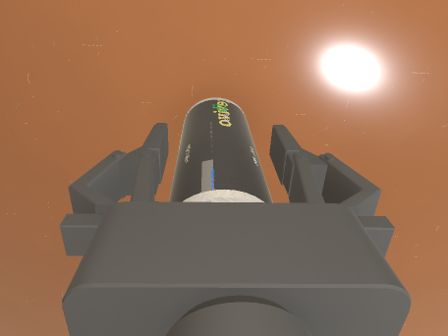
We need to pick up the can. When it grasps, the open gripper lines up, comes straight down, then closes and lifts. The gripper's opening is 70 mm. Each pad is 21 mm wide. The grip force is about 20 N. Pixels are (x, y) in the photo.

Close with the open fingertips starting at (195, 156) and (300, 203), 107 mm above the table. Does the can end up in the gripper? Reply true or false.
false
